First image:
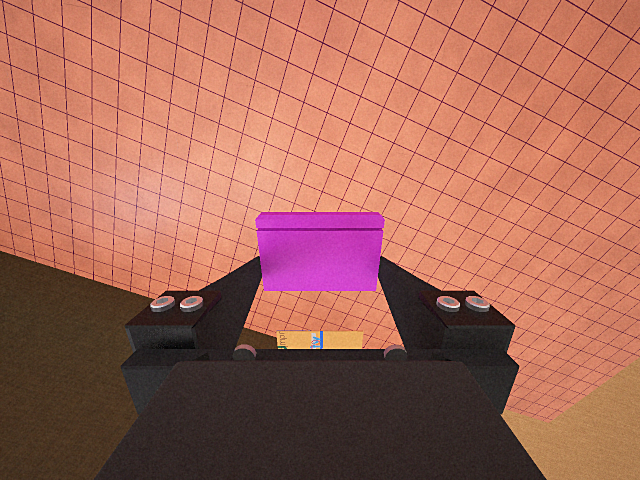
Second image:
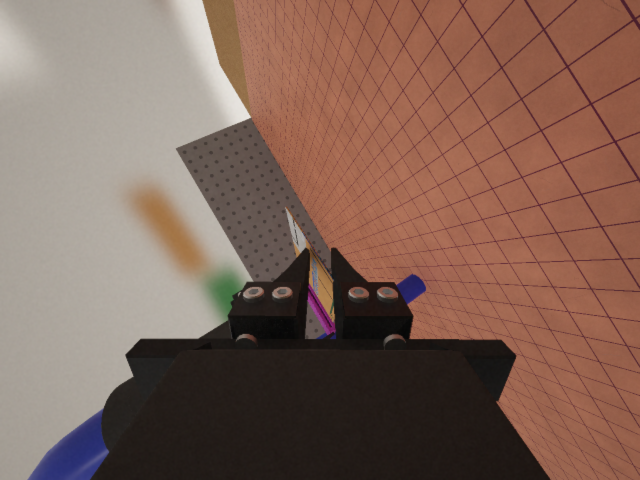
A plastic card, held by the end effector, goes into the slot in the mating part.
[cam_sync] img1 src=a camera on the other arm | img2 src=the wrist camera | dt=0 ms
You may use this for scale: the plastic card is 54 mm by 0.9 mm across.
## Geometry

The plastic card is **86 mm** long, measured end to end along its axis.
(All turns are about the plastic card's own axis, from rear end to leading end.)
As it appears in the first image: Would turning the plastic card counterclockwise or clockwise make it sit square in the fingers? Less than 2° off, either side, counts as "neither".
Counterclockwise
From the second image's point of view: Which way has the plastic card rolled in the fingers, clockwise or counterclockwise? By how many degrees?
Counterclockwise, 31.4°
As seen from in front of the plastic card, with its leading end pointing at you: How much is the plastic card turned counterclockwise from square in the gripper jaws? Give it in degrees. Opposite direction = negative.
-31.4
